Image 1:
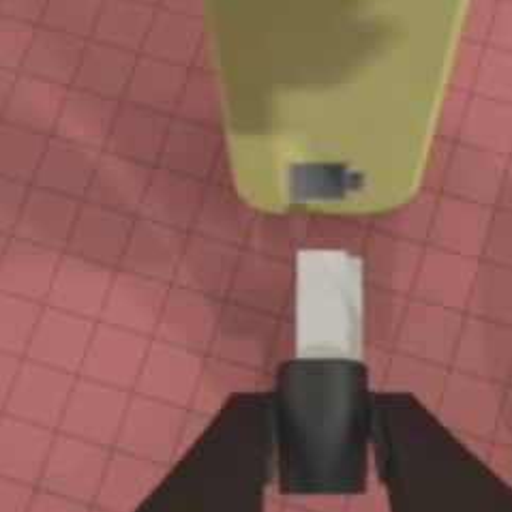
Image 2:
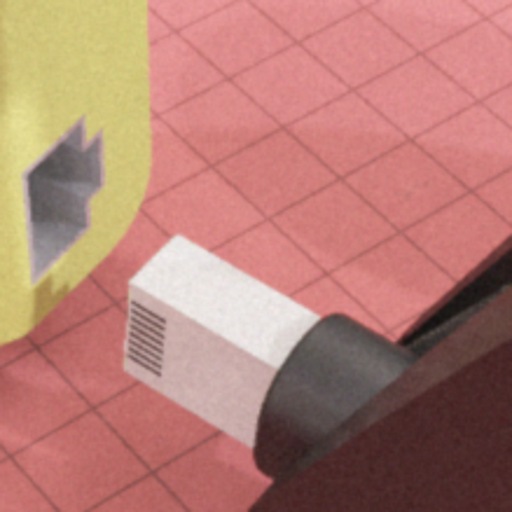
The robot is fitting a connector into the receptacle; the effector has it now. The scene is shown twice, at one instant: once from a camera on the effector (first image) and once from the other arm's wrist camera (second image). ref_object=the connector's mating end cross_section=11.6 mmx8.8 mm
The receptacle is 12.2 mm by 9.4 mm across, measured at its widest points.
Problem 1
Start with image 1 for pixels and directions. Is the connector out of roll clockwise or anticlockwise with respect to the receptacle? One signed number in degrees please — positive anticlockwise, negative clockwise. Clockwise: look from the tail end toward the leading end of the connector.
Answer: -1
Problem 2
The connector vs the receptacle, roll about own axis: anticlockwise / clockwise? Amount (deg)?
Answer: clockwise, 1 degree
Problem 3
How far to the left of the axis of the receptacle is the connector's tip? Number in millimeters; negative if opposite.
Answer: -0.3
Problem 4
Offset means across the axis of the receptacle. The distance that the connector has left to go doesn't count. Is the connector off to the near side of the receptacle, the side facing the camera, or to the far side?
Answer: far
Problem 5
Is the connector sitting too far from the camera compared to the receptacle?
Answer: Yes
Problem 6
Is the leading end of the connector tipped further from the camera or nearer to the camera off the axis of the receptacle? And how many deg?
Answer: nearer, 4 degrees
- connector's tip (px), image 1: (320, 260)
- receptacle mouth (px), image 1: (317, 181)
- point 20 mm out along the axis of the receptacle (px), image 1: (318, 324)
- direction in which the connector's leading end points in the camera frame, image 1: [0.00, -0.99, 0.16]
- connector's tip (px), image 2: (148, 302)
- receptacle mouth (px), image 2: (57, 201)
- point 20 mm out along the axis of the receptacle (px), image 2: (256, 304)
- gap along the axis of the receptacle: 8.9 mm
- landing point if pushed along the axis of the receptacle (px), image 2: (64, 257)
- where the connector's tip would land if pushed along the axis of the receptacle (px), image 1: (320, 201)
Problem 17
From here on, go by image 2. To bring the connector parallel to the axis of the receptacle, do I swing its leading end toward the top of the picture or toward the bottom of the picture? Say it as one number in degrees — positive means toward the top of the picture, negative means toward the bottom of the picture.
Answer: -2
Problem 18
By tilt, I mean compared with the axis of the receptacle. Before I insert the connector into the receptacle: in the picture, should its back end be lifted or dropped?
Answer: Lifted
